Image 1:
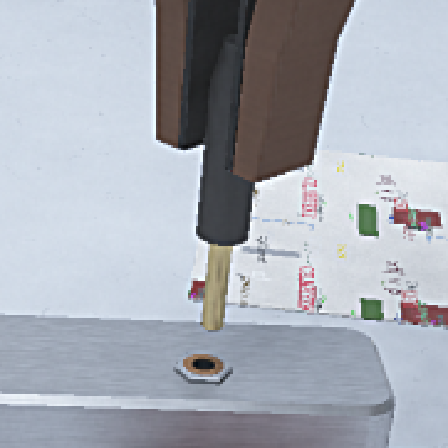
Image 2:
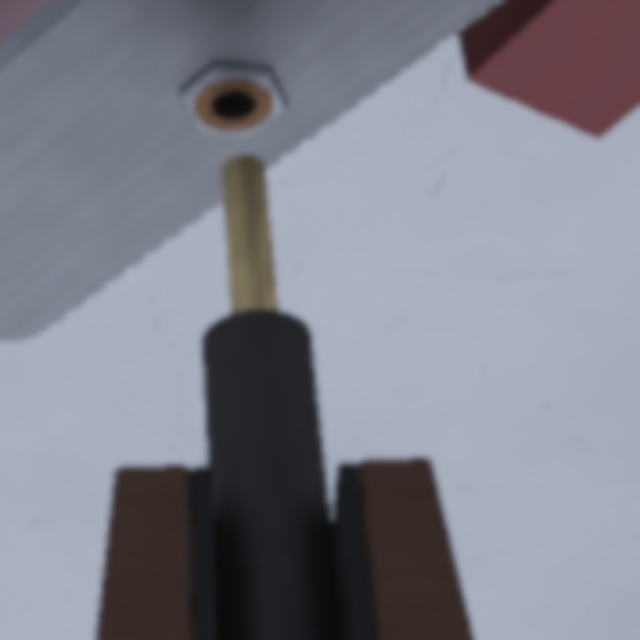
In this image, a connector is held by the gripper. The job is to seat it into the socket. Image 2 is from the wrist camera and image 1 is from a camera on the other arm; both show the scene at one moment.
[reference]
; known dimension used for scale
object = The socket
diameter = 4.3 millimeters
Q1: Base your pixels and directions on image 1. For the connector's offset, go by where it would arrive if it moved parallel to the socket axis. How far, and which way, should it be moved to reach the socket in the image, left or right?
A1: 0.9 mm left

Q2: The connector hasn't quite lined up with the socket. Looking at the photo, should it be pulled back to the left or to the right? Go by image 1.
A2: It should be pulled back to the left.
